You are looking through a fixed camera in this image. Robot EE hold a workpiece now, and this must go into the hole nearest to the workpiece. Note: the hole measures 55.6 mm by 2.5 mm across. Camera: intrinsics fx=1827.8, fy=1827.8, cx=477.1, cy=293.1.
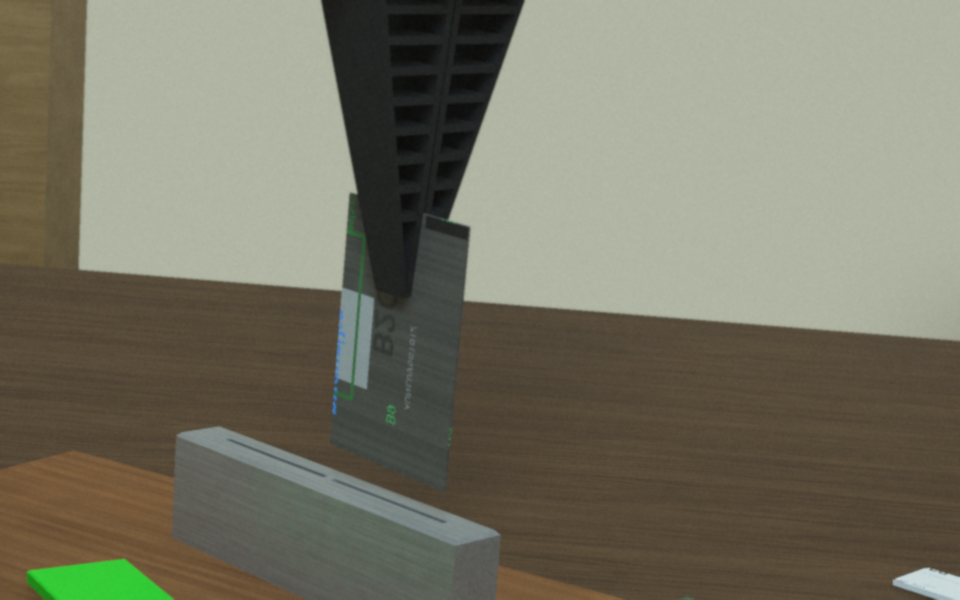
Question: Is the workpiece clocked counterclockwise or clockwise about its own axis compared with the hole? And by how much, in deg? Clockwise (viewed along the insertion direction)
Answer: 2° counterclockwise
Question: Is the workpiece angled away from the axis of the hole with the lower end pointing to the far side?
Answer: yes
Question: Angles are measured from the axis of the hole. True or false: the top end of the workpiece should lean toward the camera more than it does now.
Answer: False
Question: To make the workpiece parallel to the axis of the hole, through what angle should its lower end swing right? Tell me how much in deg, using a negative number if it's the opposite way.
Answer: 1
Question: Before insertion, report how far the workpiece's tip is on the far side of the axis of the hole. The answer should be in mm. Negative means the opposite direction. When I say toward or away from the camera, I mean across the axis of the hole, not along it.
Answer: -2
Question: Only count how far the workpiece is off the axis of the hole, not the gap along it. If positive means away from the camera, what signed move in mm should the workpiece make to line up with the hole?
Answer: +2 mm
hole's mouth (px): (387, 499)
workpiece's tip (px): (386, 467)
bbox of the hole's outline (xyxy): [330, 478, 448, 522]
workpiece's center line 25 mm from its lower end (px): (392, 394)
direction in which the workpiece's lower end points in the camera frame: [-0.09, 0.97, 0.24]
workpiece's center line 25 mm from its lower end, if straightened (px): (390, 392)
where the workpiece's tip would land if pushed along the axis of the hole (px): (383, 501)
